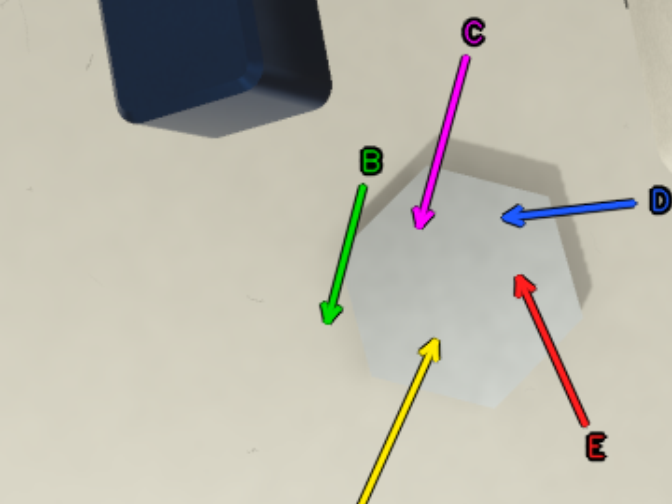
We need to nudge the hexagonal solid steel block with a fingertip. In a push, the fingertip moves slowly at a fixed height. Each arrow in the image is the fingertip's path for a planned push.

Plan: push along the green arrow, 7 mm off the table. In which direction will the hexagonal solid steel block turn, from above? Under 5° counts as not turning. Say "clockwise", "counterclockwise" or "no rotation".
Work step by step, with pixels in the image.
The push goes from (363, 187) to (327, 320).
In the image, it goes mostly down.
The center of mass is at (459, 287).
The push's line passes left of the center of mass.
Pushing down, left of the center of mass, turns it counterclockwise.
Answer: counterclockwise
